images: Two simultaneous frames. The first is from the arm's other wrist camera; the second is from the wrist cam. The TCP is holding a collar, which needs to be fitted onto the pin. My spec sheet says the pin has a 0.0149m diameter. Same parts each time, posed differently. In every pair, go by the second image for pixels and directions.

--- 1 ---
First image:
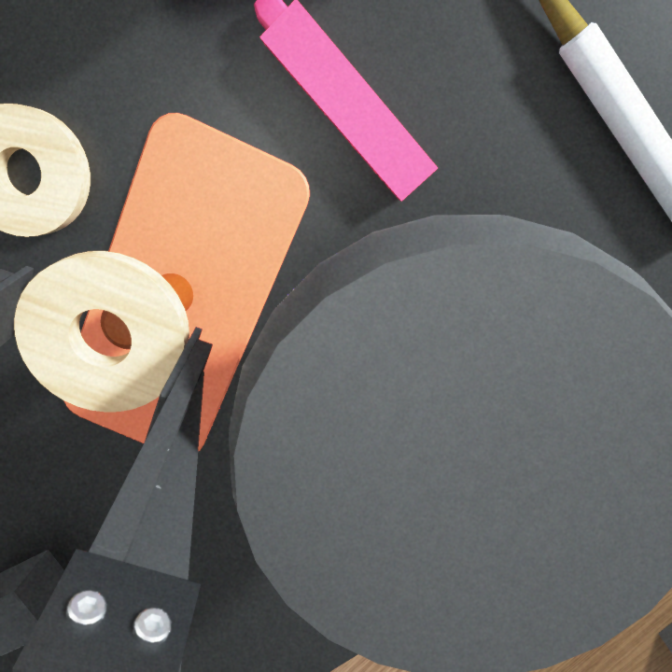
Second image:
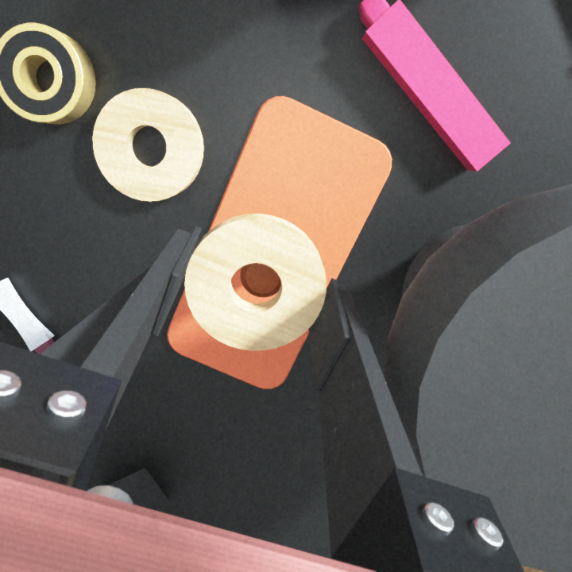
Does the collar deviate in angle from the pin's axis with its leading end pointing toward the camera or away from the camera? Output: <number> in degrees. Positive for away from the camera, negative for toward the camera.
-4
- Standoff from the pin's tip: 6.1 mm

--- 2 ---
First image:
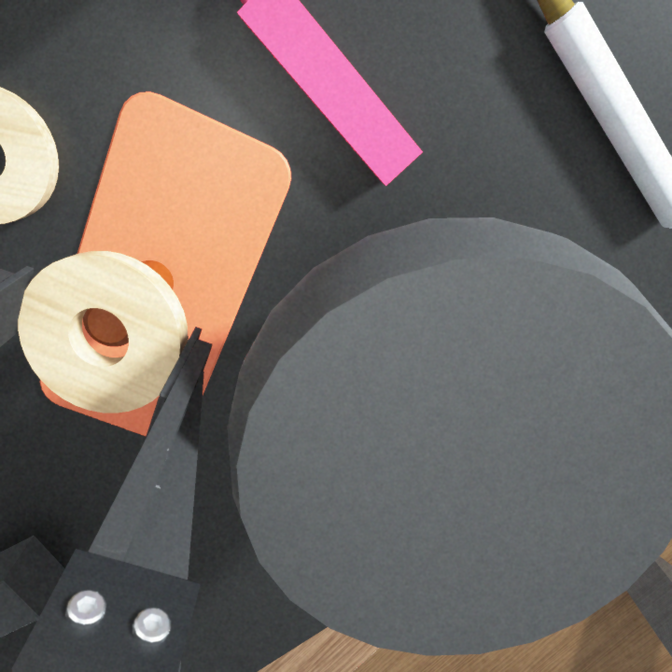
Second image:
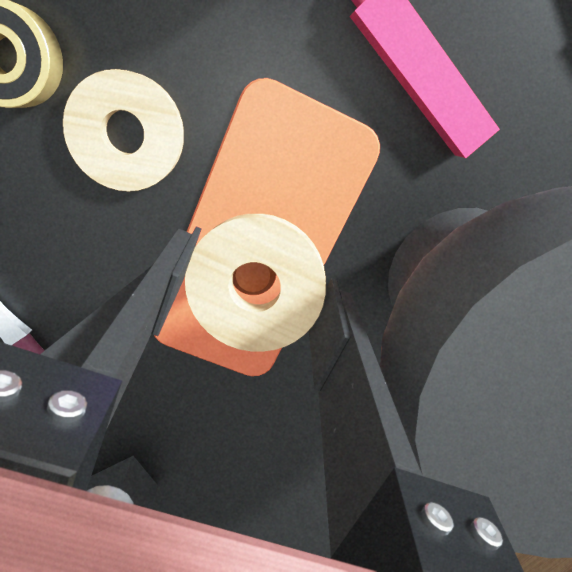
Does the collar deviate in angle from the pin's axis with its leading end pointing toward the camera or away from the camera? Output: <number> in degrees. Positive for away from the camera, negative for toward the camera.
+2
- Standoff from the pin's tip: 2.5 mm
